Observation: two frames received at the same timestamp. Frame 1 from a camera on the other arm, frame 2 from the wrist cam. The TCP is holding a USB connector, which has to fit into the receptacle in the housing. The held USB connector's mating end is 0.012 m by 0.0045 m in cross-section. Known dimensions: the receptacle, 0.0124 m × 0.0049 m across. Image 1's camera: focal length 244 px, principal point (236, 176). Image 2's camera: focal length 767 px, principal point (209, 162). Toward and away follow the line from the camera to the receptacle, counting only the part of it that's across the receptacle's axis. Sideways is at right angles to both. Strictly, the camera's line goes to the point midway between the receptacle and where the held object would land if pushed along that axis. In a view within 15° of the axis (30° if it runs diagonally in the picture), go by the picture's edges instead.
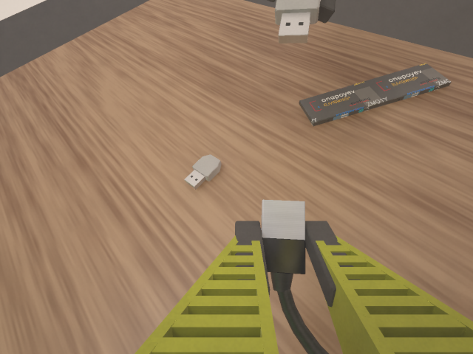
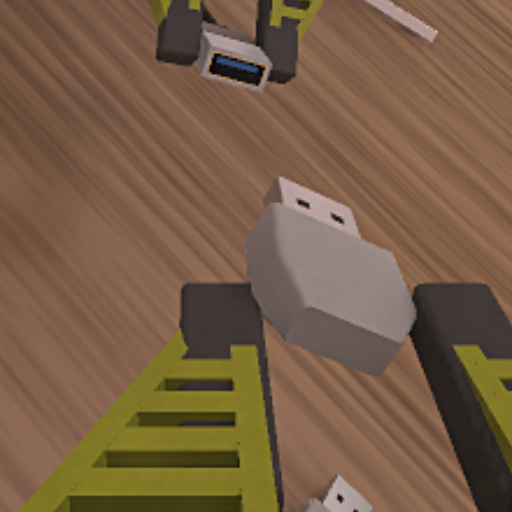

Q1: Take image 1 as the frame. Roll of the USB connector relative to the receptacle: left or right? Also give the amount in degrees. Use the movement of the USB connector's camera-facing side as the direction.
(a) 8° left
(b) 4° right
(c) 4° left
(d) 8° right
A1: a
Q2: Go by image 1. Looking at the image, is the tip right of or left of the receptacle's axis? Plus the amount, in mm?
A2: Right, 3 mm
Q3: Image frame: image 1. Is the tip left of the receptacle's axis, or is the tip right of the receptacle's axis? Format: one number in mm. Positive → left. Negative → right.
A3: -3
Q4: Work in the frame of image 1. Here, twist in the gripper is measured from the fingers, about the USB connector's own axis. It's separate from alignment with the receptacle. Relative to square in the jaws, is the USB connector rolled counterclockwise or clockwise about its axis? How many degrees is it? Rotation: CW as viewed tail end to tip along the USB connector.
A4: Clockwise, 26°
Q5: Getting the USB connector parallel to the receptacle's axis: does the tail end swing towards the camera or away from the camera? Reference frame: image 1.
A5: Towards
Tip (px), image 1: (292, 39)
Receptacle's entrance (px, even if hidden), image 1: (282, 201)
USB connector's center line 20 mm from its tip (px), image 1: (298, 3)
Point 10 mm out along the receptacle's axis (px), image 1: (282, 174)
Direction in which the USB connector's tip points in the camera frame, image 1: [-0.18, 0.95, -0.26]
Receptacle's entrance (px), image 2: (236, 69)
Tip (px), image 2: (306, 203)
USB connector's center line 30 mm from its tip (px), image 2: (342, 339)
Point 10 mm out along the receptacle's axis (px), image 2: (245, 83)
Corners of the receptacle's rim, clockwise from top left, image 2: (214, 52), (265, 66), (258, 86), (207, 72)
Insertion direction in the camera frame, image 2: [-0.16, -0.41, 0.90]
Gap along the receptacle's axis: 68 mm
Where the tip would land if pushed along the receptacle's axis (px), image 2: (223, 63)
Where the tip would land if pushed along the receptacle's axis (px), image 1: (292, 201)
